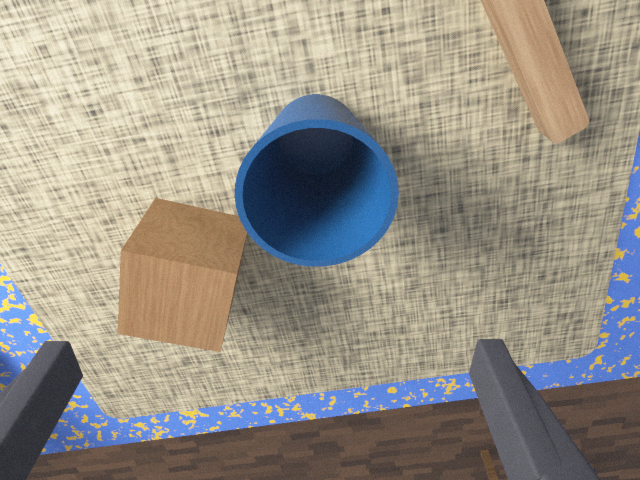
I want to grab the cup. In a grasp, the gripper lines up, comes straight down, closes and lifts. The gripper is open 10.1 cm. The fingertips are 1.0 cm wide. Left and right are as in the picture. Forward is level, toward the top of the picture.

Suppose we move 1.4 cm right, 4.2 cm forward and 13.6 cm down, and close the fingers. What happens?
The fingers miss it, and close on air.

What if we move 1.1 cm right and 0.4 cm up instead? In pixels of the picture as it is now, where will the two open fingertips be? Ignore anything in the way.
(114, 370) and (520, 367)

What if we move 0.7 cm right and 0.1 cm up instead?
(103, 362) and (501, 359)
